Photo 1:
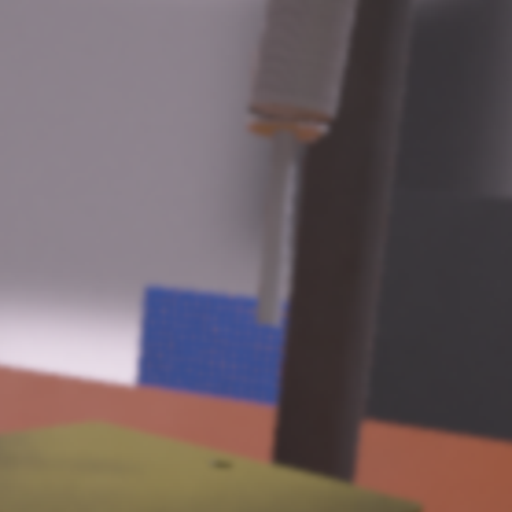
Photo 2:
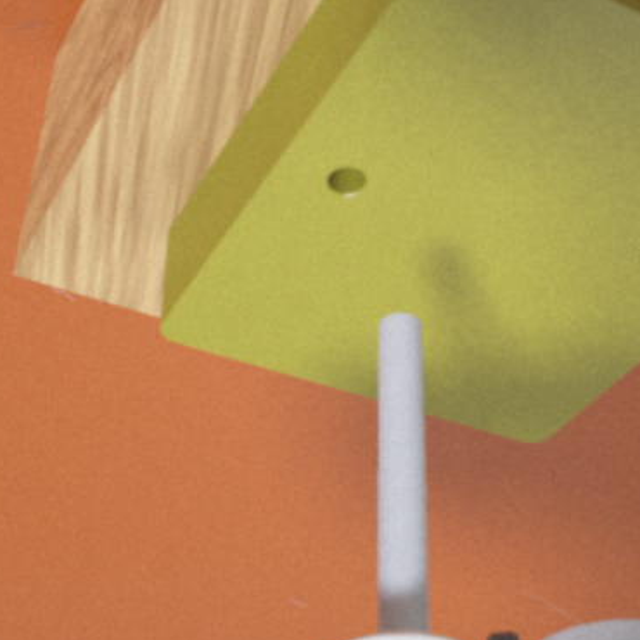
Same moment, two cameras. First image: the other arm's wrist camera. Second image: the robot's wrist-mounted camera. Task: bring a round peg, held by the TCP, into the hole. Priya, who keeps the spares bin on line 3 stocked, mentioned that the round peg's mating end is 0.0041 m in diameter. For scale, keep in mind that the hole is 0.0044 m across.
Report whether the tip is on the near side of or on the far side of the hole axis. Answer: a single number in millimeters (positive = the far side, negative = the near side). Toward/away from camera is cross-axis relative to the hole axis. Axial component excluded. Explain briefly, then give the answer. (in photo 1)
Photo 1: tip at (267, 324), hole at (220, 464)
Photo 2: tip at (400, 326), hole at (347, 182)
Let g be the gap along the axis, d the offset away from photo 1's camera, and s the offset to the right in photo 1
s ≈ 5.5 mm
In photo 1 it looks 23.7 mm out along the axis: 0.98 g + 0.22 d = 23.7
In photo 2 it looks 4.2 mm across the axis (right is positive): -1.0 d = 4.2
Solving: g = 25.1 mm, d = -4.2 mm
Final answer: -4.2
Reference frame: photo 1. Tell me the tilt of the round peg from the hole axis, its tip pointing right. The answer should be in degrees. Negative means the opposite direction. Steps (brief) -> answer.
Tip at (267, 324)
30 mm back along its center line: (283, 144)
If it were straight, that would be at (286, 142)
The difference has a component of 2.6 px left
At about 6.11 px/mm, that's 2.6 / 6.11 = 0.4 mm
Its rear end leans asin(0.4 / 30) = 1° that way, so its tip points right
Final answer: 1
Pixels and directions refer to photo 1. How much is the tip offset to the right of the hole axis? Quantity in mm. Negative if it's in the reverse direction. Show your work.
Tip at (267, 324), hole at (220, 464)
Gap along the axis ≈ 25.3 mm
Pushed straight in, it lands at (251, 473)
Its miss has a component of 32.2 px right
Scale that way ≈ 5.88 px/mm
Offset = 32.2 / 5.88 = 5.5 mm
Final answer: 5.5
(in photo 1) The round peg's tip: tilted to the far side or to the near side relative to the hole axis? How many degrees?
4° to the near side
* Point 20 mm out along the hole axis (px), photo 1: (232, 349)
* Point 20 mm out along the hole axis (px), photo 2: (356, 321)
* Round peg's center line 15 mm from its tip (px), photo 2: (401, 466)
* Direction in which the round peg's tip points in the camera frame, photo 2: [0.01, -0.73, 0.69]
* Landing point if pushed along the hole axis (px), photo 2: (382, 145)
